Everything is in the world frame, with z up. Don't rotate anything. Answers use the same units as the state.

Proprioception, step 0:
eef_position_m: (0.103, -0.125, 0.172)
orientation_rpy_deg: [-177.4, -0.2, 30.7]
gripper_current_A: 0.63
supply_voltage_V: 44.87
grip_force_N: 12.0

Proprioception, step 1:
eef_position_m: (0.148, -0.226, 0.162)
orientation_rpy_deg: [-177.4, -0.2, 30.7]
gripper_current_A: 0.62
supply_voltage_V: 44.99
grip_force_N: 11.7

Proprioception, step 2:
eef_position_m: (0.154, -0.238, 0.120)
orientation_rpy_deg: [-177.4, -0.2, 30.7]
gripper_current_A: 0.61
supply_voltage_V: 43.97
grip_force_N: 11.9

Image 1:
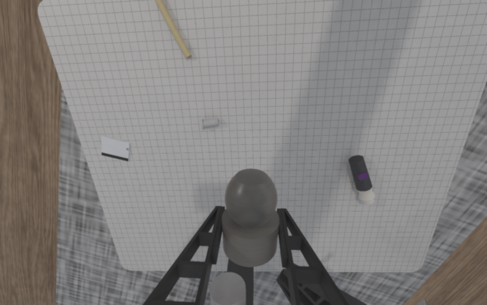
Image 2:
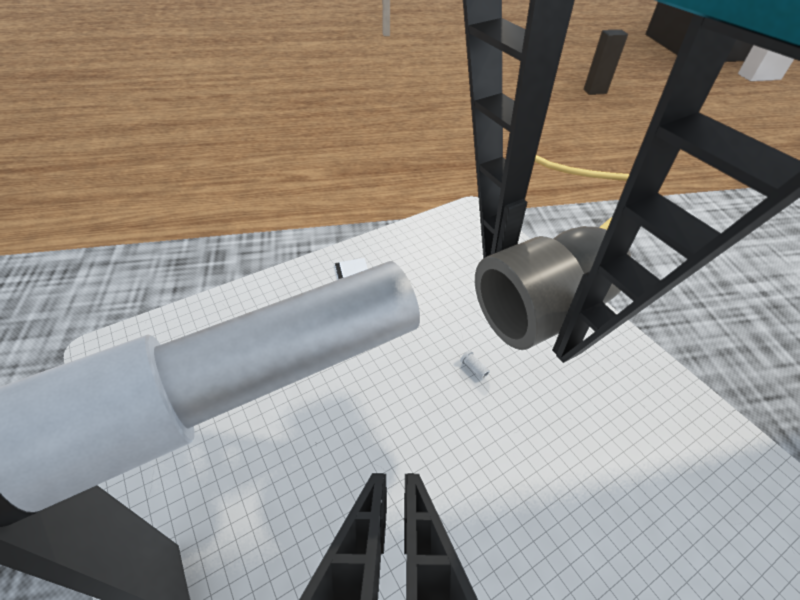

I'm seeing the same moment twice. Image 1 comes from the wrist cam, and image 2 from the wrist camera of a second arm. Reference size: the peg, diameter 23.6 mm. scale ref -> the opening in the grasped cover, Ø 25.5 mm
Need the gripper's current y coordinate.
-0.238
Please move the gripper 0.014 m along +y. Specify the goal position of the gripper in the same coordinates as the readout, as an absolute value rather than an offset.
(0.154, -0.224, 0.120)
